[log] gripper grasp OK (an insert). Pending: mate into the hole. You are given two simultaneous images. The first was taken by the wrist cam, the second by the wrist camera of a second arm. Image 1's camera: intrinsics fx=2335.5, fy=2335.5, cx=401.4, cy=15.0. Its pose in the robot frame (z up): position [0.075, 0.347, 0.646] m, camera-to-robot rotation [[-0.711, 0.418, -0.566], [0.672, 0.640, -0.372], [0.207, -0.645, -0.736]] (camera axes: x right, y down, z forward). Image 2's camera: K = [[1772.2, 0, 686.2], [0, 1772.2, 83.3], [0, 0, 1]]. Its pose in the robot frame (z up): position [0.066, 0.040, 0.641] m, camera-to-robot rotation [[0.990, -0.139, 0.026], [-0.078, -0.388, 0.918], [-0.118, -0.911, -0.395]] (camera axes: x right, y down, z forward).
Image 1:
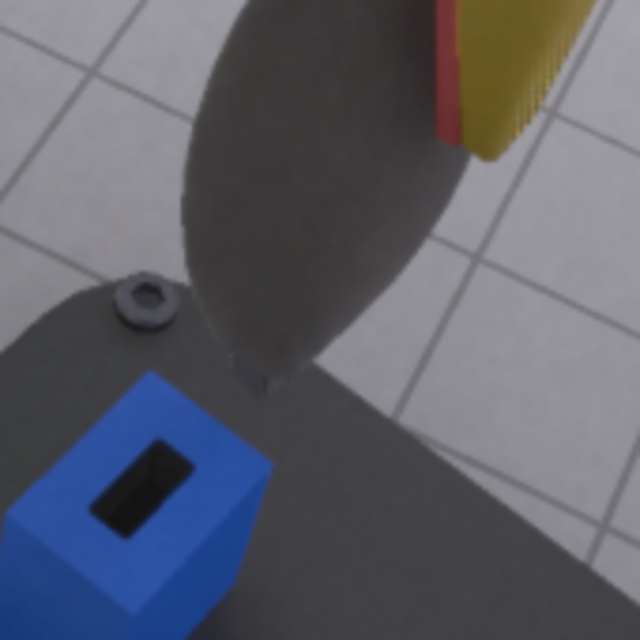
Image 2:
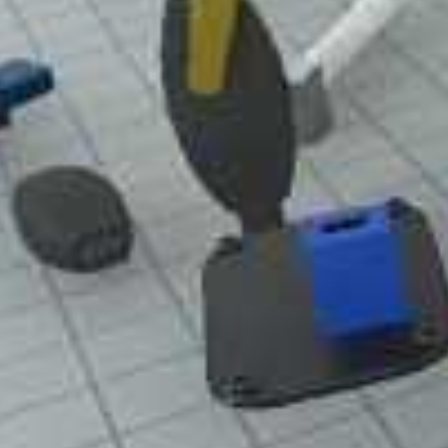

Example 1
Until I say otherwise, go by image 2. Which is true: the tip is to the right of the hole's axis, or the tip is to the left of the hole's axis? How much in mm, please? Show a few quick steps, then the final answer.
Tip at (265, 227), hole at (344, 225)
Gap along the axis ≈ 2.2 mm
Pushed straight in, it lands at (268, 239)
Its miss has a component of 77.8 px to the left
Scale that way ≈ 6.35 px/mm
Offset = 77.8 / 6.35 = 12.3 mm
Answer: 12.3 mm left
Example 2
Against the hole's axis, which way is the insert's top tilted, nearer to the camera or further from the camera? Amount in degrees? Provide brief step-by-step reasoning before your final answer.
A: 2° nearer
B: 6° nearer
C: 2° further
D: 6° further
Tip at (265, 227)
20 mm back along its center line: (234, 117)
If it were straight, that would be at (238, 114)
The difference has a component of 1.5 px nearer to the camera
At about 2.38 px/mm, that's 1.5 / 2.38 = 0.6 mm
Its top leans asin(0.6 / 20) = 2° that way, so its tip points further from the camera
Answer: A
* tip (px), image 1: (276, 358)
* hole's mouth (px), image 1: (142, 488)
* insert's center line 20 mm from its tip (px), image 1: (328, 168)
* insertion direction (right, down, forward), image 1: [-0.21, 0.64, 0.74]
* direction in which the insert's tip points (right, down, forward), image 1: [-0.20, 0.68, 0.71]
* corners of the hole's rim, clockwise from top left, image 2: (321, 225), (365, 215), (368, 224), (323, 234)
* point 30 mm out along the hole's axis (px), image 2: (307, 55)
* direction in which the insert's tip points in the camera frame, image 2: [0.13, 0.89, 0.43]
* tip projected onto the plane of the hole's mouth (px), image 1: (271, 376)
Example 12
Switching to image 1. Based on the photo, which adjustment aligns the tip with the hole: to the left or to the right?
left
